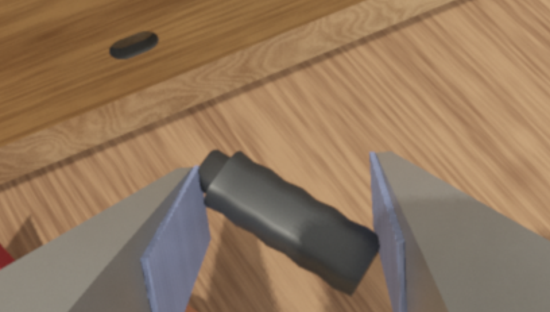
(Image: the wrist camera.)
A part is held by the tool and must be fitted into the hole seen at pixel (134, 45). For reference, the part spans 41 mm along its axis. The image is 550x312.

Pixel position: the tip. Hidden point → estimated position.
(204, 166)
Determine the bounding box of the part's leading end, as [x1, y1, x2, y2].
[191, 149, 217, 184]
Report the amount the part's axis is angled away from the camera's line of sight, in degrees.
68
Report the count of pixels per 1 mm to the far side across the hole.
2.9
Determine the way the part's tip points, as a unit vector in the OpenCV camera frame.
[-0.83, -0.49, 0.25]
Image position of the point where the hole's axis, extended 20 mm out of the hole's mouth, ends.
(161, 123)
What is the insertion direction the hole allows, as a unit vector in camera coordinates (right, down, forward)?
[-0.38, -0.85, 0.35]
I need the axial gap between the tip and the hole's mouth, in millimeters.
28
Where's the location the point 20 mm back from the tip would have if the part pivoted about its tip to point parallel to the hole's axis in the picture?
(236, 251)
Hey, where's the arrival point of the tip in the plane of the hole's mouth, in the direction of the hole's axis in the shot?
(166, 65)
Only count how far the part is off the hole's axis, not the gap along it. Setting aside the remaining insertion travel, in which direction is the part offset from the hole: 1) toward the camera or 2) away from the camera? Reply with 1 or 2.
2
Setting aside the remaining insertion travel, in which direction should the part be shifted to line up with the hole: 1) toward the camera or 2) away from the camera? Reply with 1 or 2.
1
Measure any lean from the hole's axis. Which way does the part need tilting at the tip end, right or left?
Right
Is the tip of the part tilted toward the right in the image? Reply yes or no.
no
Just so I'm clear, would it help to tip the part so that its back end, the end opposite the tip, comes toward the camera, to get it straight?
No
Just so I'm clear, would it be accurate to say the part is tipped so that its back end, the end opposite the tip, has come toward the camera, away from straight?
Yes
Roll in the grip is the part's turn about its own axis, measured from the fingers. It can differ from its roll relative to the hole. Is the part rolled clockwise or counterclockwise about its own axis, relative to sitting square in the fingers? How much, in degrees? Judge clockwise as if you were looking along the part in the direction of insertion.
1 degree clockwise
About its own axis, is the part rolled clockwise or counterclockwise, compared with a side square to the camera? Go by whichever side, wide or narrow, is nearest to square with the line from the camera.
Clockwise
